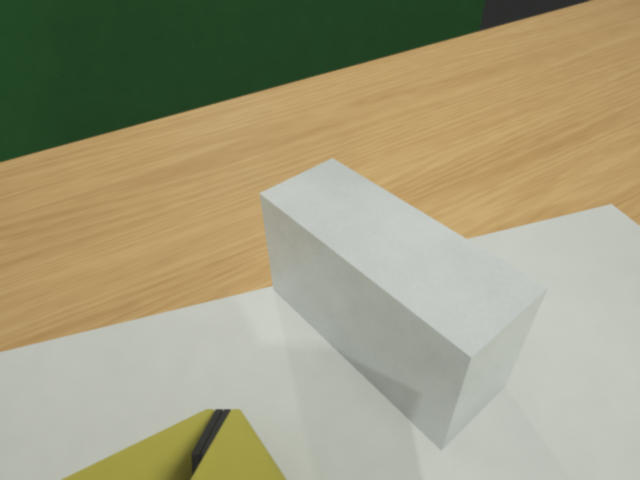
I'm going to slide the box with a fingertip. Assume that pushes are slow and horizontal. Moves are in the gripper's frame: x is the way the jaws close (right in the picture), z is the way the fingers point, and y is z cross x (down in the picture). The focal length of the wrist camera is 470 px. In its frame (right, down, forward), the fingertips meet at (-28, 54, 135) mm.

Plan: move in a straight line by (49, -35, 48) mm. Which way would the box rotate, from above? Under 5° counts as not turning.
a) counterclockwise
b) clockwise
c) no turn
b

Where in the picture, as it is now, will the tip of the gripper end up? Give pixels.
(378, 275)
